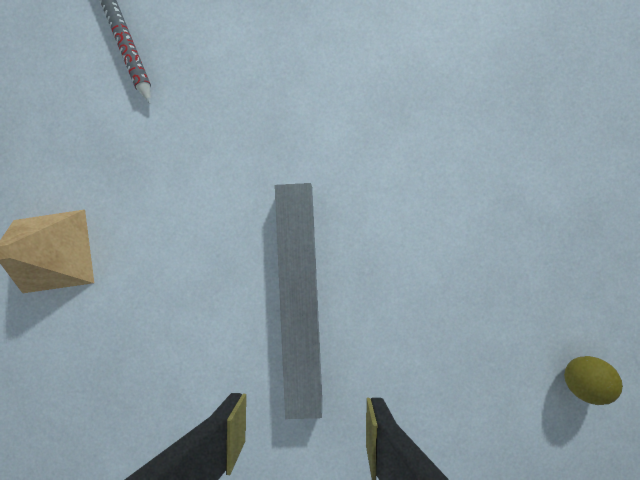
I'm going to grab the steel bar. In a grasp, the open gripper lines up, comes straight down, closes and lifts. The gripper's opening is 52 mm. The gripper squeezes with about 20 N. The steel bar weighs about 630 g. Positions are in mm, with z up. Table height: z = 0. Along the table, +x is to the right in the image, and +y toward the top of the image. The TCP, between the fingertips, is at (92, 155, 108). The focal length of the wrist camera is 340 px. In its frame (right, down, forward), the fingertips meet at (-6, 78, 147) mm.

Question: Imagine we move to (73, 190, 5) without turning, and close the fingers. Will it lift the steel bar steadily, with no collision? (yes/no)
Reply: yes

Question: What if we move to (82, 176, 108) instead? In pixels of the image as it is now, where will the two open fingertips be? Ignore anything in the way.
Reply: (223, 368) and (342, 372)

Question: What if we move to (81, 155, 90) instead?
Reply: (233, 398) and (339, 402)

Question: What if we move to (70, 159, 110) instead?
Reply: (193, 410) and (314, 414)

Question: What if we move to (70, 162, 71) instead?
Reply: (222, 370) and (317, 373)

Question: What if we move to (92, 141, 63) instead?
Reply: (265, 402) and (358, 405)

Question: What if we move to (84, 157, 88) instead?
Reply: (239, 393) and (344, 397)

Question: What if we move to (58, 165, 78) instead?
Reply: (195, 368) and (293, 371)

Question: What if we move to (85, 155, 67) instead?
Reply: (251, 380) and (345, 383)
